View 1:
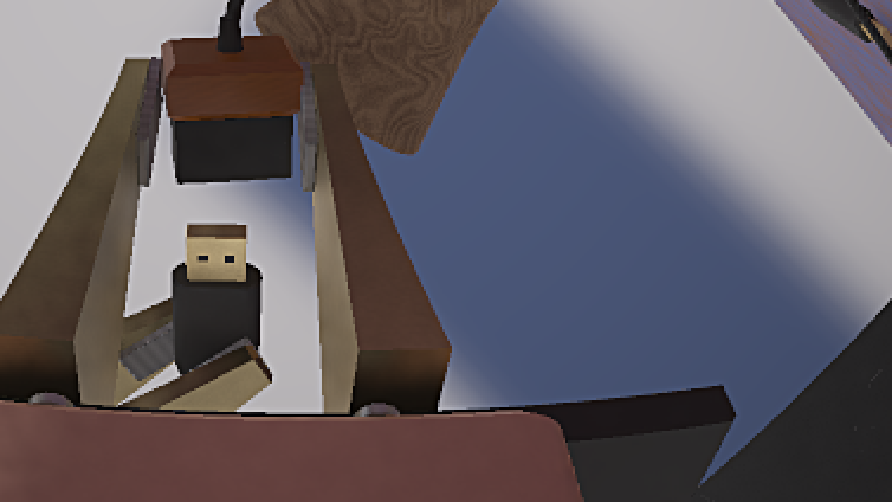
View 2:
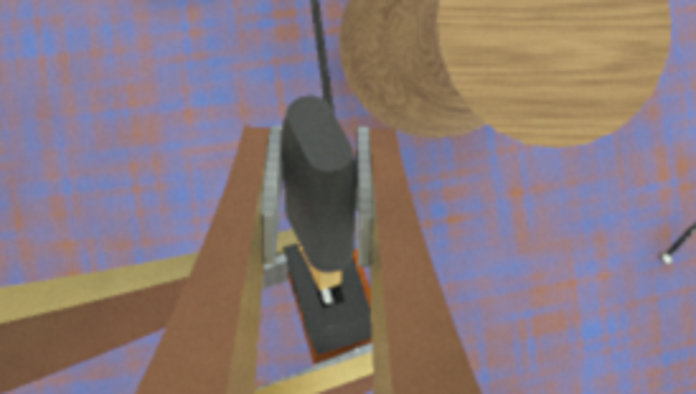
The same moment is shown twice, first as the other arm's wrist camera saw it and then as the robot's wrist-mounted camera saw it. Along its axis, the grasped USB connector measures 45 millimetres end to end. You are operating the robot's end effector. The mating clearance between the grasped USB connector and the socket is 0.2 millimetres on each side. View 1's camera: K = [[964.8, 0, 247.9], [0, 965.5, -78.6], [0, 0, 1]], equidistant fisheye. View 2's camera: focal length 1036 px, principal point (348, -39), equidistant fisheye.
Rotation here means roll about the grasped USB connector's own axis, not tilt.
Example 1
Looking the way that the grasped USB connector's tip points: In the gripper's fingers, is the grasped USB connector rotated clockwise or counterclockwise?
Counterclockwise
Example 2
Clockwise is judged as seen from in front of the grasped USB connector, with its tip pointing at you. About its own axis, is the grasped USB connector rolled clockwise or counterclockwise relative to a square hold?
Clockwise
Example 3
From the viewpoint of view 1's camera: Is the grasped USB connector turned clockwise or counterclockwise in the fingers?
Clockwise
